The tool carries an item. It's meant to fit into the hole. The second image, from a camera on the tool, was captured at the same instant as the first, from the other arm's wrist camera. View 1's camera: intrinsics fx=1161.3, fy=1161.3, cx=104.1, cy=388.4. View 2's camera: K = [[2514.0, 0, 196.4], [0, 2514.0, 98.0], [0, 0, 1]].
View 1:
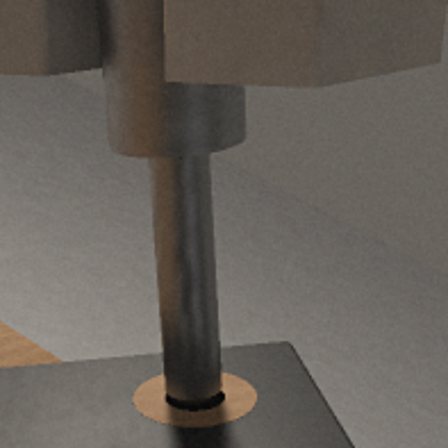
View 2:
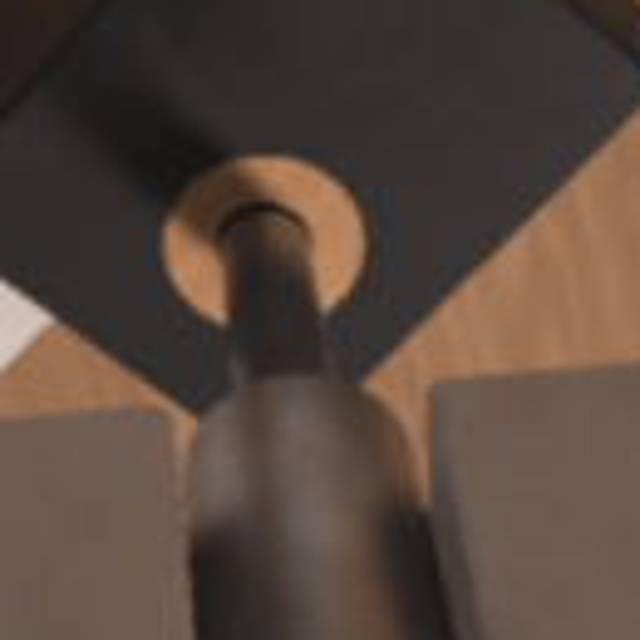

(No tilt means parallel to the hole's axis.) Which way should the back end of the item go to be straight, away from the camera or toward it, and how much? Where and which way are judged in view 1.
Toward the camera, 2 degrees.
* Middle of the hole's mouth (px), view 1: (194, 397)
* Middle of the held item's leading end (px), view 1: (194, 395)
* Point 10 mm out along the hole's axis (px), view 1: (192, 264)
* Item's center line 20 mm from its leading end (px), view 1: (175, 109)
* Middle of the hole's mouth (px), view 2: (264, 244)
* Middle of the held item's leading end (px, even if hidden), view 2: (263, 245)
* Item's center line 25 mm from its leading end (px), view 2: (315, 588)
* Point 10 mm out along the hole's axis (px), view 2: (268, 363)
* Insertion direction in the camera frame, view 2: [0.00, -0.43, 0.90]
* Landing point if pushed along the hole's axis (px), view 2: (263, 242)
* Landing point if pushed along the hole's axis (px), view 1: (194, 398)
